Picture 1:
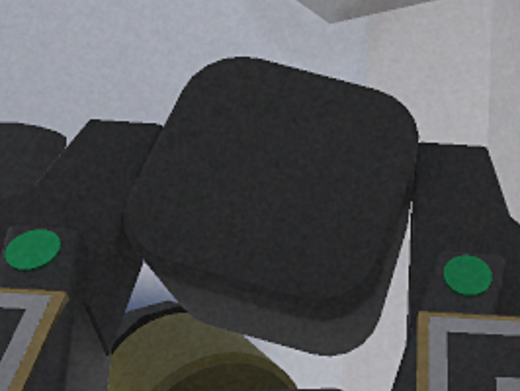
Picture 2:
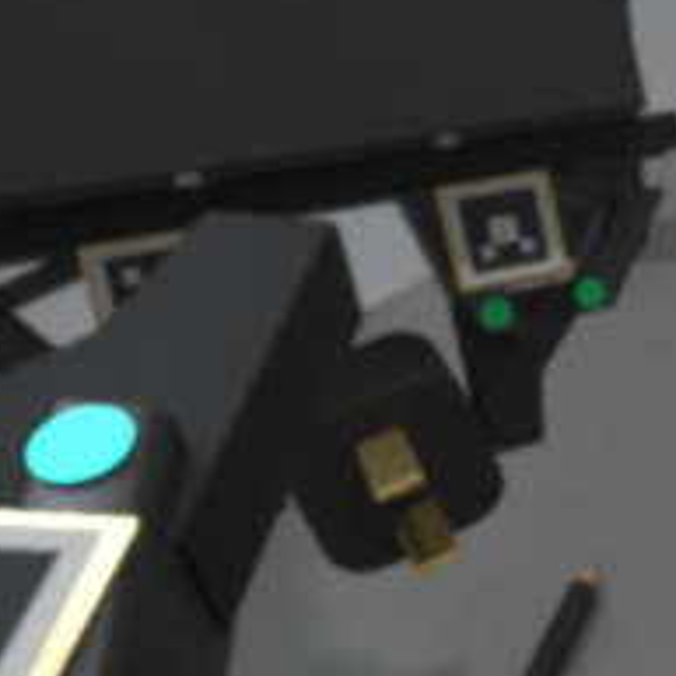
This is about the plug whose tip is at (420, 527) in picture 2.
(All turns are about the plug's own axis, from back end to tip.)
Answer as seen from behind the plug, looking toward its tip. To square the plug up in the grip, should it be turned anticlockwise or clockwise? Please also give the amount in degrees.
13 degrees anticlockwise
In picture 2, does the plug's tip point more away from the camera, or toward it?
toward
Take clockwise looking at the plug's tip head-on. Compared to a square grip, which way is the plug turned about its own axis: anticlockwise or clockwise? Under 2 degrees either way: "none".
anticlockwise
